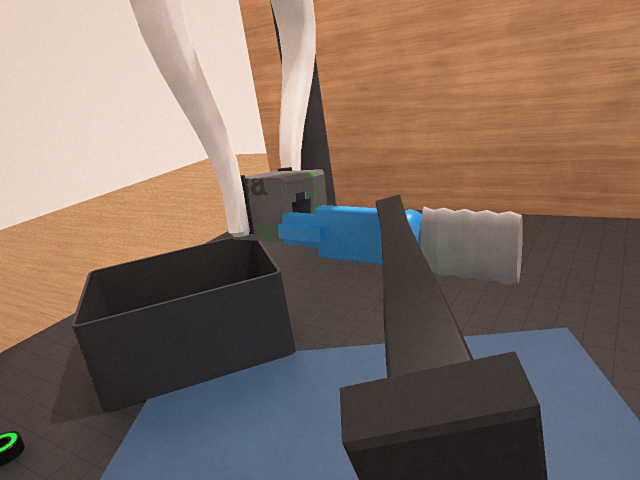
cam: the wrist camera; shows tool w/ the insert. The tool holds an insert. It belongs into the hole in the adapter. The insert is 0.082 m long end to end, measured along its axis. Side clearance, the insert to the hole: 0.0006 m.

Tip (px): [286, 228]
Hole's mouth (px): [302, 208]
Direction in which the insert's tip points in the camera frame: [-0.84, -0.09, 0.54]
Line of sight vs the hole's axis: 55°
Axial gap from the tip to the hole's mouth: 0.4 mm
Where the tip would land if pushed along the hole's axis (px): [286, 227]
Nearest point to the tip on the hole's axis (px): [303, 208]
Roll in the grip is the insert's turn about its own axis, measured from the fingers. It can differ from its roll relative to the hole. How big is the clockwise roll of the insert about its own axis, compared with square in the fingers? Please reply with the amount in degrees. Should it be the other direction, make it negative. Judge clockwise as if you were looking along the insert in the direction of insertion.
22
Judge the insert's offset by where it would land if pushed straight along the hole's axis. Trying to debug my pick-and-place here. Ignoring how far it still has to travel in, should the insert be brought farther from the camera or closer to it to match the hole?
Farther
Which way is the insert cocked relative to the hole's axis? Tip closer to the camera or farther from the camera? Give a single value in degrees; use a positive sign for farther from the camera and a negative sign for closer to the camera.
-1
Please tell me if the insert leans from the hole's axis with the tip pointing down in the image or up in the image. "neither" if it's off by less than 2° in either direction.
Up
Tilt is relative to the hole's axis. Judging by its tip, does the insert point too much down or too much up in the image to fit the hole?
up
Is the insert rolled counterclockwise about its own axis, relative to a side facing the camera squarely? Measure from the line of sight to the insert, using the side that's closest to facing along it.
Yes
